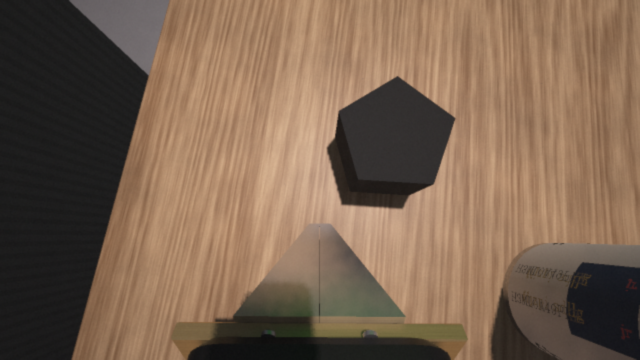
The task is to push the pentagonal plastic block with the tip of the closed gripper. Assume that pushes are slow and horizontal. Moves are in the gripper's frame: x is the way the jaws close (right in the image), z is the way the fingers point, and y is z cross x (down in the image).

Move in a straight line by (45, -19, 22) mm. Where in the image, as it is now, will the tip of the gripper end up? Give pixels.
(401, 172)

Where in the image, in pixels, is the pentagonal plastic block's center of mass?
(387, 144)

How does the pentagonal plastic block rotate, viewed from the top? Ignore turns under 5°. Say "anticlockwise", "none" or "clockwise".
anticlockwise

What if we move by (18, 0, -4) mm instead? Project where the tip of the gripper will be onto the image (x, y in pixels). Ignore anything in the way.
(355, 232)

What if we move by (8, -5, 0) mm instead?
(335, 220)

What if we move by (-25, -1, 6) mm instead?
(274, 216)

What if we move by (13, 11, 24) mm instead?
(340, 209)

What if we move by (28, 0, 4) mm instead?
(371, 220)
